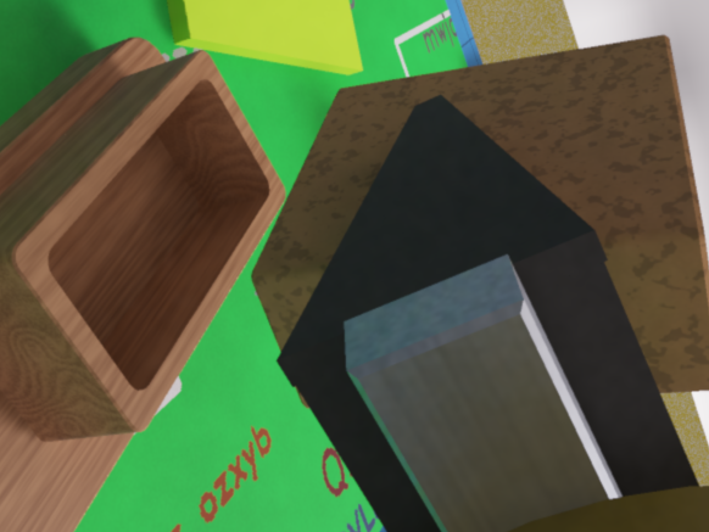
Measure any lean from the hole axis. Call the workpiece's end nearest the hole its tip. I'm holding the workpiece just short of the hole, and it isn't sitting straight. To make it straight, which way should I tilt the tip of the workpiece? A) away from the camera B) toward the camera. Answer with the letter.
A
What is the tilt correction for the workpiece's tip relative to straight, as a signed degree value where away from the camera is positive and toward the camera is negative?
+9.5°
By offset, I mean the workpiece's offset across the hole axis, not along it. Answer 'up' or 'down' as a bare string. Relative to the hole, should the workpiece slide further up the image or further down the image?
up
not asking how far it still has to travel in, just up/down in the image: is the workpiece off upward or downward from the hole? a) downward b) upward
a
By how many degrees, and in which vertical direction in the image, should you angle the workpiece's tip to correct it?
5.9° down
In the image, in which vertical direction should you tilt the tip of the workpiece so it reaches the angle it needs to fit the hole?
Down
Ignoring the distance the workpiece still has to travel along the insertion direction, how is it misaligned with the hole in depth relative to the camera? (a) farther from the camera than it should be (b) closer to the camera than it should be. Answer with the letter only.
a
